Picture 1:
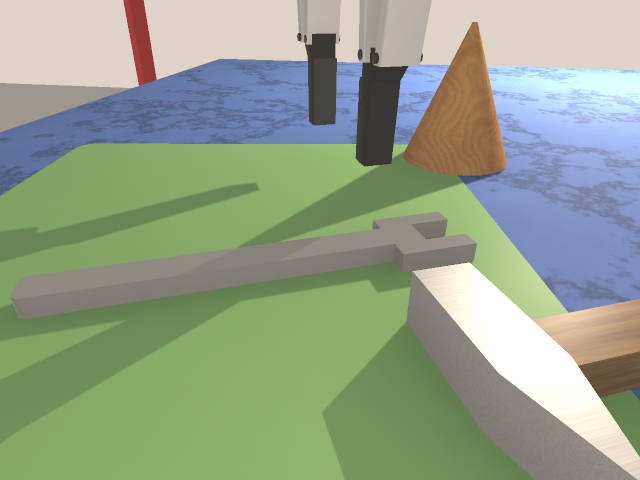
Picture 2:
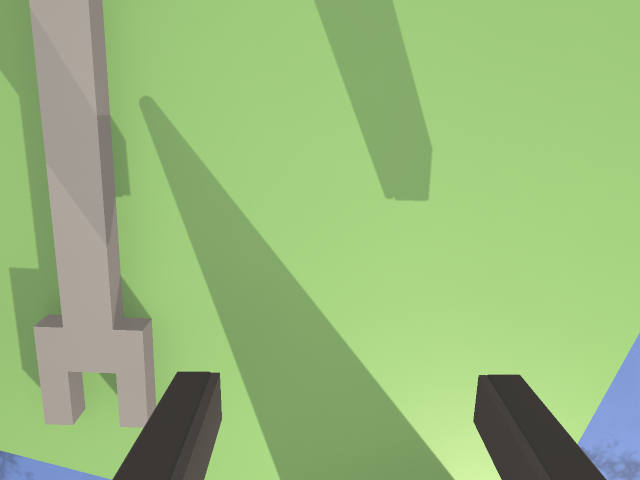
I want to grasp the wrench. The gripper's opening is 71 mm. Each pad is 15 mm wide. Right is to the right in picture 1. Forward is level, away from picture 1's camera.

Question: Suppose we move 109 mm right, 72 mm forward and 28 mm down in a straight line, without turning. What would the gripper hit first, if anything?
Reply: The wooden cone
